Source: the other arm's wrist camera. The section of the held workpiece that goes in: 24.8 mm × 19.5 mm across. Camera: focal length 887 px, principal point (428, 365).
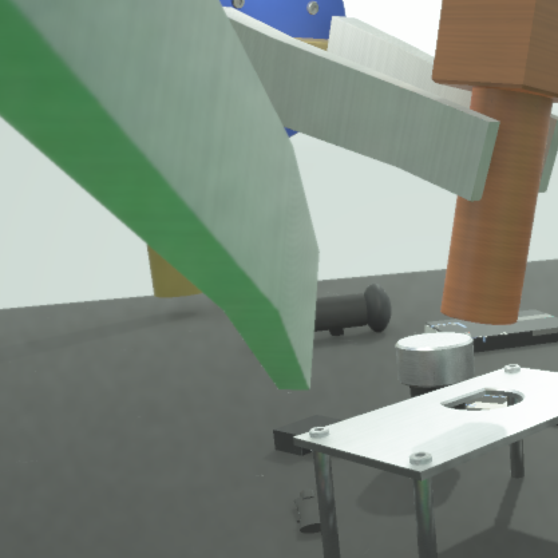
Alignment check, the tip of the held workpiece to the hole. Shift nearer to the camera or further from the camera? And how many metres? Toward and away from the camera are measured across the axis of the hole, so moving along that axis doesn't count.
nearer, 0.0003 m
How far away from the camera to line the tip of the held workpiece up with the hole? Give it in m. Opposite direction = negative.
-0.0003
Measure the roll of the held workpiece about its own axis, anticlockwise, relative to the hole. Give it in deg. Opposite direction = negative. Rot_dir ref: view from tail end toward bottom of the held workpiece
0.7
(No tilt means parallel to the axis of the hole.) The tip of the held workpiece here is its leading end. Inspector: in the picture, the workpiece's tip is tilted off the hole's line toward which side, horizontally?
Left
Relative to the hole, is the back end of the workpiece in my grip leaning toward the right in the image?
Yes
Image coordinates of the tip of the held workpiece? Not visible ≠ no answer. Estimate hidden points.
(478, 316)
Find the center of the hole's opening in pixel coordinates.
(481, 398)
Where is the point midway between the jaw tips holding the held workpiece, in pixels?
(519, 159)
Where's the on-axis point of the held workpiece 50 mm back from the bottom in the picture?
(502, 155)
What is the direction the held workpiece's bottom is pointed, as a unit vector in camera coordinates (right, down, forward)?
[-0.14, 0.96, 0.23]
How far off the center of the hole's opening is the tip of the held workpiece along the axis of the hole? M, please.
0.0267 m
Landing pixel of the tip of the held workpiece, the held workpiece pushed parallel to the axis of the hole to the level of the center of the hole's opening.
(482, 398)
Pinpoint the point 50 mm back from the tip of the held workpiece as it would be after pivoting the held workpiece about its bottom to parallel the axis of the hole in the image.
(468, 154)
